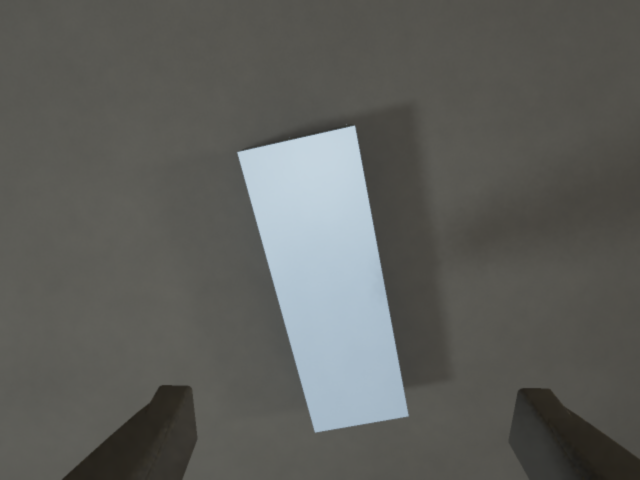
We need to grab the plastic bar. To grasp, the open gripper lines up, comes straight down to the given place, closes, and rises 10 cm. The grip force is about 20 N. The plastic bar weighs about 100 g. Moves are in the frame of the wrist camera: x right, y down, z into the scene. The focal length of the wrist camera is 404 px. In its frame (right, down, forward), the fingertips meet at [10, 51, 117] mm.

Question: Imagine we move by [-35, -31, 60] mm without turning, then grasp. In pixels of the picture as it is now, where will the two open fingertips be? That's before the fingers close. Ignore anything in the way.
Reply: [157, 283] and [367, 285]

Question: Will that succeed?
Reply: No

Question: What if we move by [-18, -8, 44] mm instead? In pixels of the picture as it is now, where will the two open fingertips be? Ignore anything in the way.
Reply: [183, 345] and [414, 347]

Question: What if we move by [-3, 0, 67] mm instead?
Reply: [234, 350] and [436, 352]

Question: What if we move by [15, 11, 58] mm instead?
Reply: [271, 380] and [483, 382]
